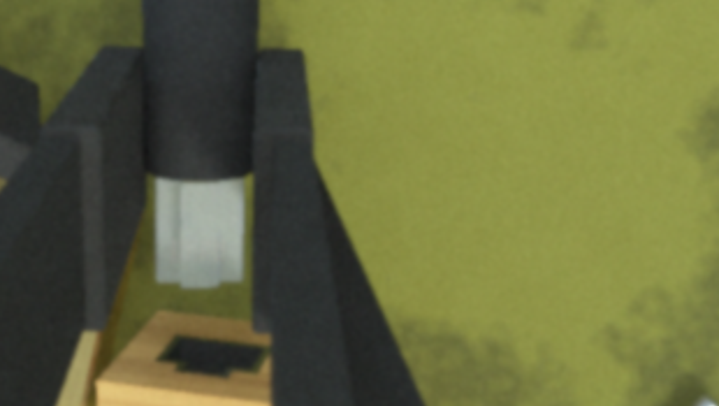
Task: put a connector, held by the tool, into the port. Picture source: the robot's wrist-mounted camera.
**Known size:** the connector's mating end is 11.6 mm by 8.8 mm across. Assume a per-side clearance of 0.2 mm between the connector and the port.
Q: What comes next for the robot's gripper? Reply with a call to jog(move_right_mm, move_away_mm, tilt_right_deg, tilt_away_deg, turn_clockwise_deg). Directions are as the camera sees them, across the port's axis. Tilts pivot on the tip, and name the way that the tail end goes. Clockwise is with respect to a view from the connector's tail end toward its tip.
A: jog(2.3, -7.3, 0, 0, 18)
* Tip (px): [199, 274]
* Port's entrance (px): [215, 353]
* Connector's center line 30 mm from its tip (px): [200, 61]
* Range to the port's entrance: 15.6 cm
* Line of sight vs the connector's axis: 69°
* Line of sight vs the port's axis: 65°
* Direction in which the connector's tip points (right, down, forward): [-0.02, 0.97, 0.23]
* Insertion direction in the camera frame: [-0.02, 0.97, 0.23]
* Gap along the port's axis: 8.6 mm
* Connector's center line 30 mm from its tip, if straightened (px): [200, 61]
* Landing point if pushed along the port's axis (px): [198, 331]
